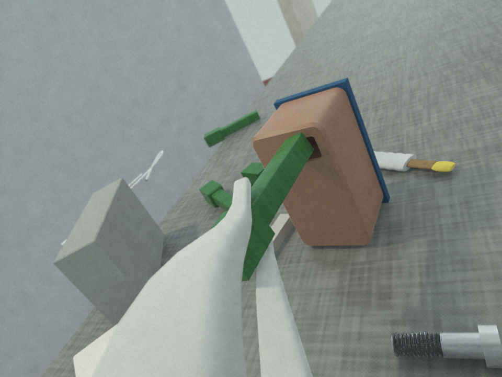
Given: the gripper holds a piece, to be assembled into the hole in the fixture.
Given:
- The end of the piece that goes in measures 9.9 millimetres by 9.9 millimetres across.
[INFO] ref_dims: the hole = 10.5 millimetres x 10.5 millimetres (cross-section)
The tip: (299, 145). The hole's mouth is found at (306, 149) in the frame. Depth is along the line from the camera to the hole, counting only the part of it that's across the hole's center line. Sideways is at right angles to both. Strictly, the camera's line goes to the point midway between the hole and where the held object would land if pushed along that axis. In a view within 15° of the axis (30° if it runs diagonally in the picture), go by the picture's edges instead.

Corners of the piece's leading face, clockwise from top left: (284, 140), (301, 131), (314, 150), (296, 158)
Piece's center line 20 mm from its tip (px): (281, 172)
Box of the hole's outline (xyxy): [291, 136, 322, 161]
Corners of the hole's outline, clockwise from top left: (291, 141), (313, 136), (322, 157), (300, 161)
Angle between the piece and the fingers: 30°
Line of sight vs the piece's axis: 38°
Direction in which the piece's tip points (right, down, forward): [0.43, -0.61, 0.67]
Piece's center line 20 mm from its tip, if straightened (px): (281, 172)
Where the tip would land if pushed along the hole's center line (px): (299, 145)
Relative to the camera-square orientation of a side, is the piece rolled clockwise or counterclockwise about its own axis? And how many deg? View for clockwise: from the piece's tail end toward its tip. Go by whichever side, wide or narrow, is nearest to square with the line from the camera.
Clockwise, 27°
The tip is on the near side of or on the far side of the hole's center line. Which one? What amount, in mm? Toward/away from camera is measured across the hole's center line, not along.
0.0 mm
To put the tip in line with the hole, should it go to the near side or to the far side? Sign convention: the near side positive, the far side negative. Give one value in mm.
0.0
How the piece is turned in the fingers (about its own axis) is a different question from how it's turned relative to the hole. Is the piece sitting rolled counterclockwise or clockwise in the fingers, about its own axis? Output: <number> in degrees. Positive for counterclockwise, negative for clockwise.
13
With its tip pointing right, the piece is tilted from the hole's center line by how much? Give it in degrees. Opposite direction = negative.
0
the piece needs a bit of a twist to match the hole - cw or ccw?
cw
